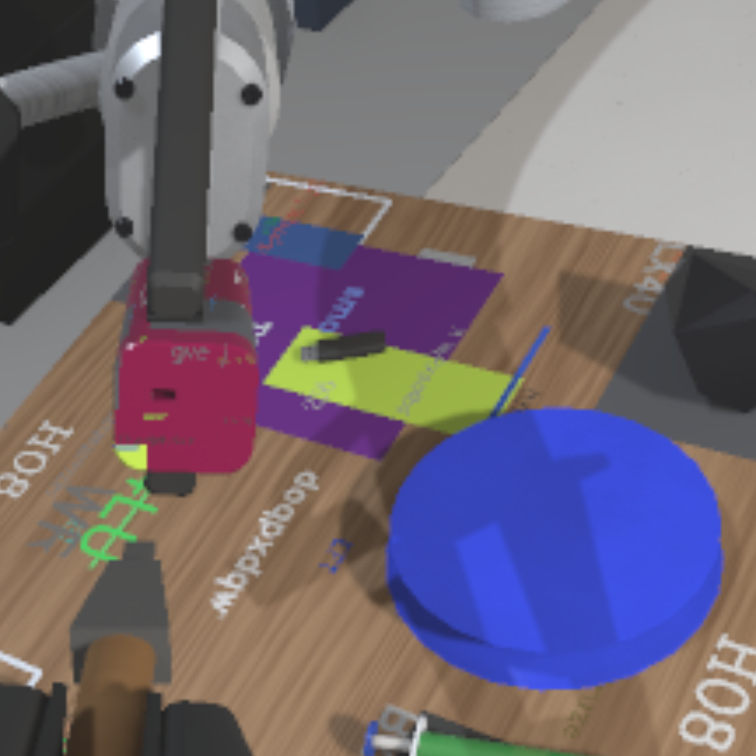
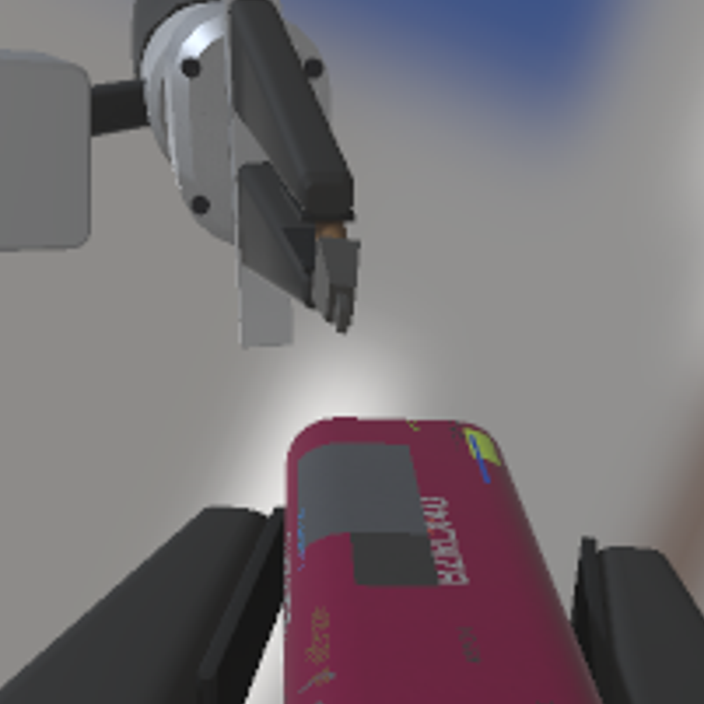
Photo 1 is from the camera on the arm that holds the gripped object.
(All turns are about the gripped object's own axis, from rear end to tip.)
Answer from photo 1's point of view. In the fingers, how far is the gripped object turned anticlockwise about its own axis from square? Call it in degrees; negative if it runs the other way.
7

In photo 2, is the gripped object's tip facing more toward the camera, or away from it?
toward

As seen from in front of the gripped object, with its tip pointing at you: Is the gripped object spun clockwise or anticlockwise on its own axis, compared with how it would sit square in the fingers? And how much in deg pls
clockwise, 7 degrees
